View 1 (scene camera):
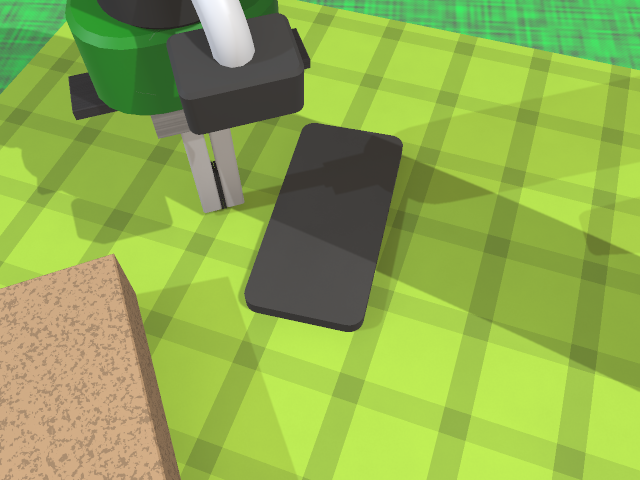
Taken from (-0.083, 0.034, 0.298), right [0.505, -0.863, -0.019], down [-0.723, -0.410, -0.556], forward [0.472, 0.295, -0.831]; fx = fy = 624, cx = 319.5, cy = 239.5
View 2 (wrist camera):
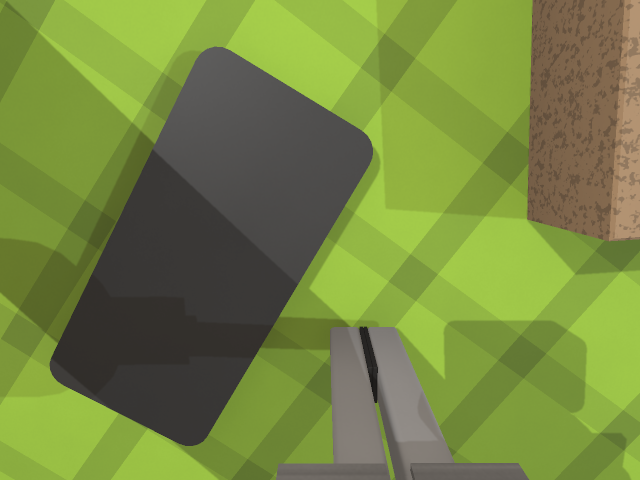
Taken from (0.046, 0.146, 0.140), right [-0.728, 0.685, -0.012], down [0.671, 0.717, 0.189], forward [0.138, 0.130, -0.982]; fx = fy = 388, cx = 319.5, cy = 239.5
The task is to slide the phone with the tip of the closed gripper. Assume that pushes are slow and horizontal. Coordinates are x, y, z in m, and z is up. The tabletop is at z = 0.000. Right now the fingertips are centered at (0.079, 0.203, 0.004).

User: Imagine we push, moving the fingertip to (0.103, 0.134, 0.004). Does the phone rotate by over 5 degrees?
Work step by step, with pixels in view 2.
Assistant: The push goes from (363, 340) to (184, 252).
In view 2, it goes mostly left.
The center of mass is at (205, 263).
The push's line passes through the center of mass.
Pushing left, through the center of mass, slides it with almost no turn.
Answer: No

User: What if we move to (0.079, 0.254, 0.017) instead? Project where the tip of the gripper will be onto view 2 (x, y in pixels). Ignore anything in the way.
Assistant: (462, 455)
